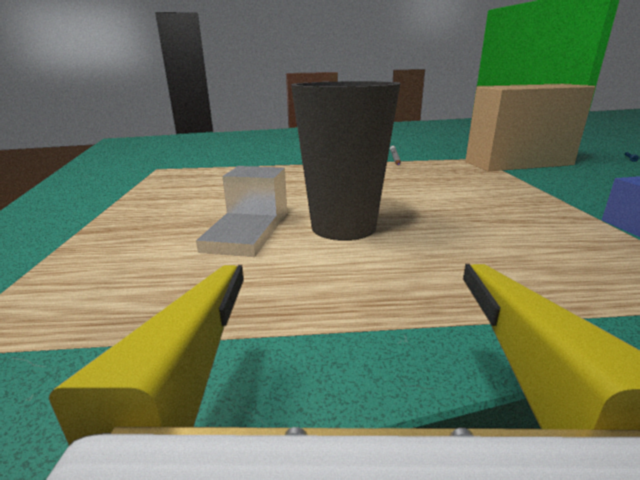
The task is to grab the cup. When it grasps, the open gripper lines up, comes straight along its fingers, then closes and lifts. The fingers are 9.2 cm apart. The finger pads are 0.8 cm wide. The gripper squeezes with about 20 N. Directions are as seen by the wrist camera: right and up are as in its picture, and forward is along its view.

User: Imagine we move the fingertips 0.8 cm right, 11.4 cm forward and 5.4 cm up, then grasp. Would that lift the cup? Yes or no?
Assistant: No

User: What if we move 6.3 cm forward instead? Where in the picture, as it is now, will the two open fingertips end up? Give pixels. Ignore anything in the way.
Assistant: (265, 262) and (422, 262)

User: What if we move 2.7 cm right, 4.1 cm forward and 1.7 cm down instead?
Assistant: (310, 296) and (485, 296)

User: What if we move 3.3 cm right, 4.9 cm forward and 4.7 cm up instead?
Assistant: (320, 179) and (489, 177)

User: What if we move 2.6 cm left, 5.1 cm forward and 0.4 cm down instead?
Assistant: (215, 272) and (381, 271)

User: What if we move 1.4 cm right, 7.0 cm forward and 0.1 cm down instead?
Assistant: (290, 263) and (442, 262)

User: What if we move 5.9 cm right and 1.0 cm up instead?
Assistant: (382, 247) and (604, 246)

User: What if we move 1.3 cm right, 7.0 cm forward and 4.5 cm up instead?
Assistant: (288, 187) and (441, 185)
